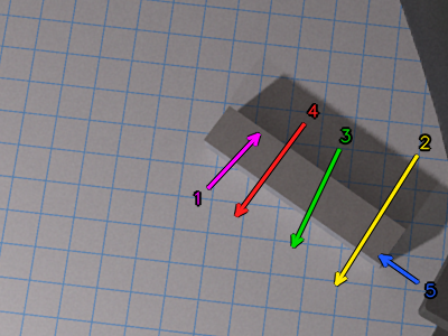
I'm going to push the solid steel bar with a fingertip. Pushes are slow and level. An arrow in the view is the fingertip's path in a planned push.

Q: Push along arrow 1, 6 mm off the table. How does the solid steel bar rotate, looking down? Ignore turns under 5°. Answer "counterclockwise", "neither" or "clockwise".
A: clockwise
